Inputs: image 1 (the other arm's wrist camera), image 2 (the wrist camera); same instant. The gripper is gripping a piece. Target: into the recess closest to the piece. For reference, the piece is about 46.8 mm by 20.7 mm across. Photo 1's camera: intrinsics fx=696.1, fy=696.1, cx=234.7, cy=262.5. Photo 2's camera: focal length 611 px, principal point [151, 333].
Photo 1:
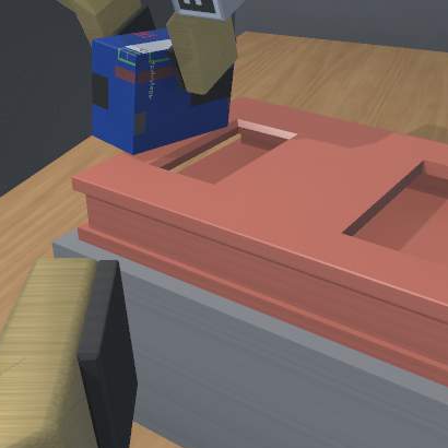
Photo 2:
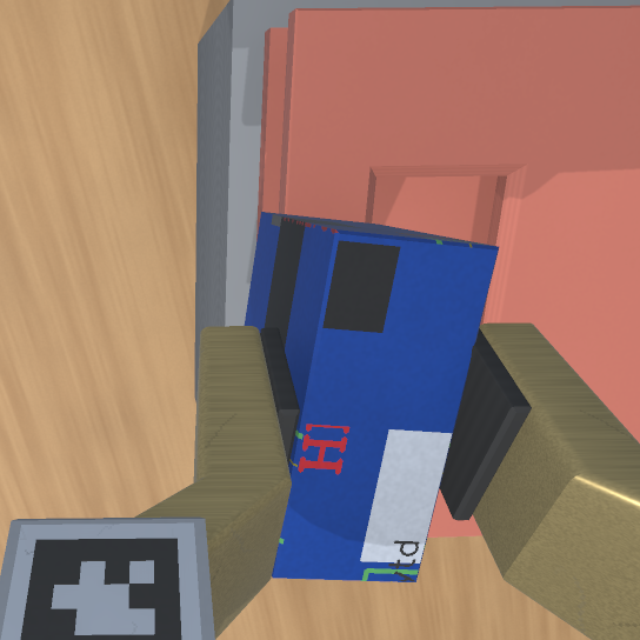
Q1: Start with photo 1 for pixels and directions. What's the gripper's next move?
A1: Tilt the piece's rear end 5 degrees to the left, pivoting on its leading end. Twist it 7 degrees anticlockwise, as seen from its rear end. Move the piece 22 mm to the right and 11 mm nearer to the camera. Then guide it straight in.
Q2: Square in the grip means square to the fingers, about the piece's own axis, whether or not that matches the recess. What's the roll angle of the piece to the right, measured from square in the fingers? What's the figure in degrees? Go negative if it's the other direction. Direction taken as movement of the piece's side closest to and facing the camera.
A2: -7
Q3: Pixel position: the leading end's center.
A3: [162, 131]
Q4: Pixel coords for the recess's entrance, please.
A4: [226, 148]
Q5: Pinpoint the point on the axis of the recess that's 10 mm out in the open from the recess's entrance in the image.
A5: [227, 120]
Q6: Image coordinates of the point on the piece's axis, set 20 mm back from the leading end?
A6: [165, 76]
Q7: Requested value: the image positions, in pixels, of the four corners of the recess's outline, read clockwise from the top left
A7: [156, 163], [238, 121], [290, 134], [212, 180]
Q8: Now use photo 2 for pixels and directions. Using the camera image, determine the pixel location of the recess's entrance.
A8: [429, 316]
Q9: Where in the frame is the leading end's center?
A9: [296, 350]
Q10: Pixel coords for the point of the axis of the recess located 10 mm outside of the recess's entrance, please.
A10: [457, 334]
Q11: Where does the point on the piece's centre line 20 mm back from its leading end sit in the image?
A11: [341, 388]
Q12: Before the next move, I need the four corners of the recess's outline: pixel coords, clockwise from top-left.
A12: [380, 178], [514, 176], [470, 436], [354, 439]
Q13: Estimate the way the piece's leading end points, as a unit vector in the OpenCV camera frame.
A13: [-0.10, -0.26, 0.96]
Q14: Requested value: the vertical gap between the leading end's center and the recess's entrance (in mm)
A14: 2
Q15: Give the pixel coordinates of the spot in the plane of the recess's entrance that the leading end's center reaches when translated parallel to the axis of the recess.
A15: [293, 346]
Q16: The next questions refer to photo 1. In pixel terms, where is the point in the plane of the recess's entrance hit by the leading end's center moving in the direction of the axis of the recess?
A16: [163, 137]
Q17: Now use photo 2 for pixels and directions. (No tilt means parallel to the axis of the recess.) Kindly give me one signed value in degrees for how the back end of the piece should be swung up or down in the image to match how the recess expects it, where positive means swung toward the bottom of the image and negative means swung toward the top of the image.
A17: +3°
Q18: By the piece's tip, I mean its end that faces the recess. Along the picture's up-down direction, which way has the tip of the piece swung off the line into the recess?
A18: Downward
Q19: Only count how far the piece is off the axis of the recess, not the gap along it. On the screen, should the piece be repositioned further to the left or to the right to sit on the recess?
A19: It should be repositioned further to the right.
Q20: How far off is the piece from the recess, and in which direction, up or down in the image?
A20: 5 mm down
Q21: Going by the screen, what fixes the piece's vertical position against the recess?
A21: Bring it higher
